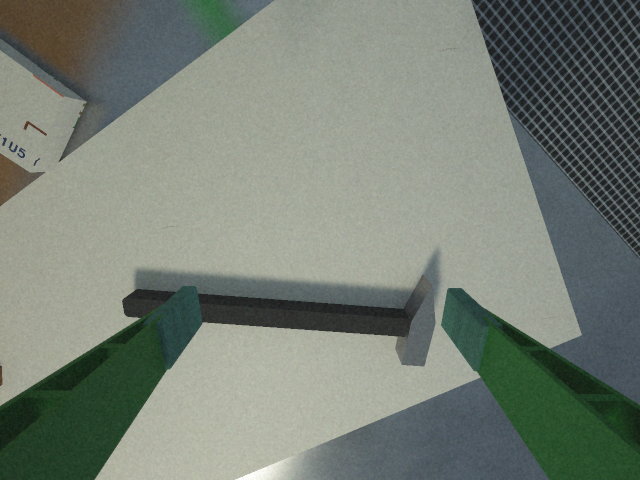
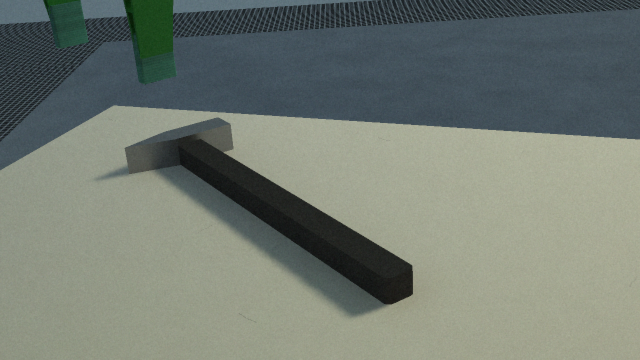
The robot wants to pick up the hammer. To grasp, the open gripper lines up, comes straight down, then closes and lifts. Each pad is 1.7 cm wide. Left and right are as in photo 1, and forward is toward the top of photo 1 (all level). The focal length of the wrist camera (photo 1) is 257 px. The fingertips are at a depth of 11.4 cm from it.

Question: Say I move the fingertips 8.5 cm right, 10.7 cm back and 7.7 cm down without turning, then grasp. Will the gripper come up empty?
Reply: Yes
